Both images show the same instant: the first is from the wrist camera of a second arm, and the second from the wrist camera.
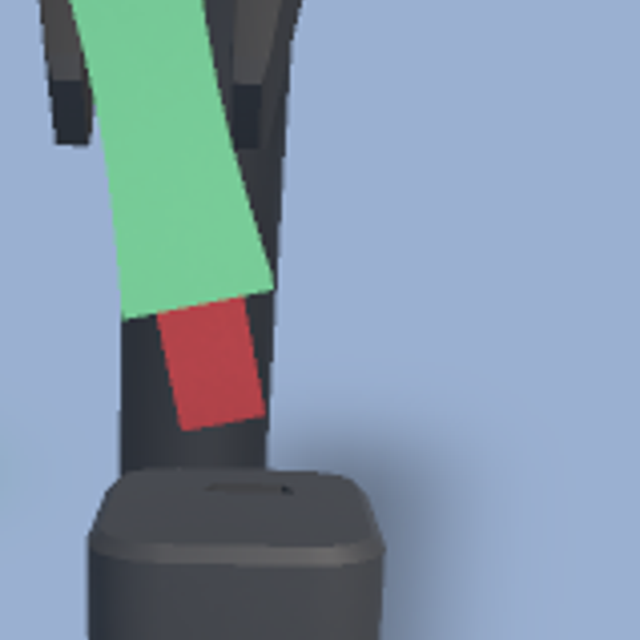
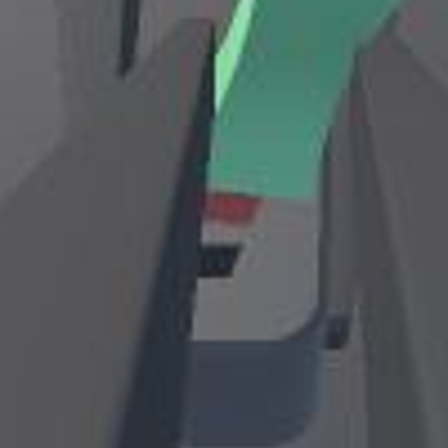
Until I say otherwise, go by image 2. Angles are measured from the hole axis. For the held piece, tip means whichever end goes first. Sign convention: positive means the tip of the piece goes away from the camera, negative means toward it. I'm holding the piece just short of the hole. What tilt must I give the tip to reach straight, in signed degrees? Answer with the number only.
3.7
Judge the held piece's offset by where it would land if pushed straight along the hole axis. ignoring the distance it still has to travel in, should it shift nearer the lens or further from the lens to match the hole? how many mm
nearer the lens, 2.0 mm
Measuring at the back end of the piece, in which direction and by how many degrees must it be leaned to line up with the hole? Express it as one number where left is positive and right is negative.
+12.7°
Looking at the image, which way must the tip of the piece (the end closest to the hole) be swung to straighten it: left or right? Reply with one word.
right
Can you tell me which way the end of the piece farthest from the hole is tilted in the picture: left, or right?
Right
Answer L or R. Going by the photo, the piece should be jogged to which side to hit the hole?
L
